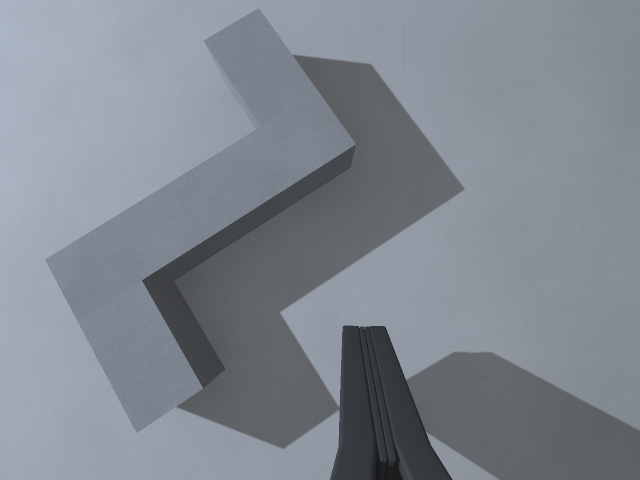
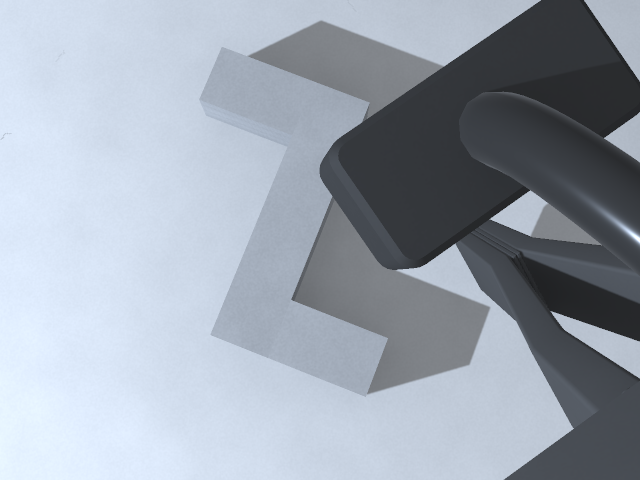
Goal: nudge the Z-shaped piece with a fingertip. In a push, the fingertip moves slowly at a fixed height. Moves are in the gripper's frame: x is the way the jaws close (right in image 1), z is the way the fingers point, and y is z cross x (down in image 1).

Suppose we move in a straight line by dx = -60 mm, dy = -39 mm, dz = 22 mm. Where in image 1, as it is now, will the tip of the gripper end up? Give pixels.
(148, 195)

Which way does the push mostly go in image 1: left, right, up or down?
left

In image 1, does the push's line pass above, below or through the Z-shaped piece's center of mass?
Below it

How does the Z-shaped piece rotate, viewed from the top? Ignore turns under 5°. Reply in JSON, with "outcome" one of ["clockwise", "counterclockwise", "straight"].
{"outcome": "clockwise"}
